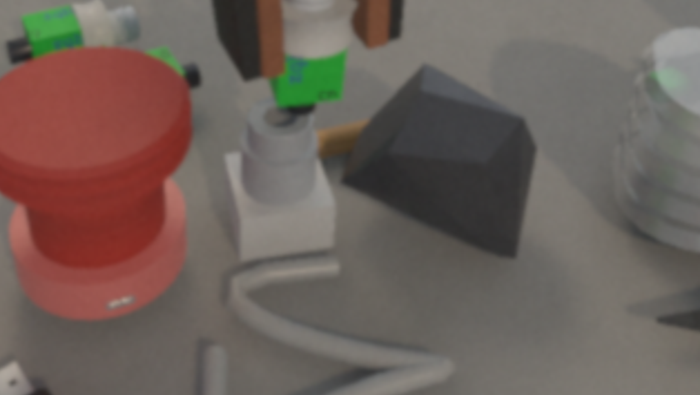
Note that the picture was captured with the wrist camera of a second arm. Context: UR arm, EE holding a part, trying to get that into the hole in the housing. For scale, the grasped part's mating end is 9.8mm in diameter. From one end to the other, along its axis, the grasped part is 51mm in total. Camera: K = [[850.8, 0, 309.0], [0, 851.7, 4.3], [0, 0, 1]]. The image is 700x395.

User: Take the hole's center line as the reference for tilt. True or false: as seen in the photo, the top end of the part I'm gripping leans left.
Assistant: False
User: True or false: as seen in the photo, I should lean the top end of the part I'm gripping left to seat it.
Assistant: True
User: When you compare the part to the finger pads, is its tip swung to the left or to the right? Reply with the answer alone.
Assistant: Left
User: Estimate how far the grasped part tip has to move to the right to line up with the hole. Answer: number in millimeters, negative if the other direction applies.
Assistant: -6
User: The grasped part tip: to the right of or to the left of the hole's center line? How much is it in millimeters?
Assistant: 6 mm right
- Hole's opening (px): (280, 115)
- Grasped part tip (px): (300, 106)
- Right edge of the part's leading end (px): (315, 107)
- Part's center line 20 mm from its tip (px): (304, 51)
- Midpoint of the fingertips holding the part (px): (308, 37)
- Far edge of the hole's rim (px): (280, 105)
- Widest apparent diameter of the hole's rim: 33 px
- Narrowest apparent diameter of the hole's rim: 21 px
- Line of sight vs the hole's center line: 51 degrees
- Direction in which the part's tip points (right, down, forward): [-0.07, 0.86, 0.51]
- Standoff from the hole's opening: 3 mm
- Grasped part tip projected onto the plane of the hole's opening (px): (299, 113)
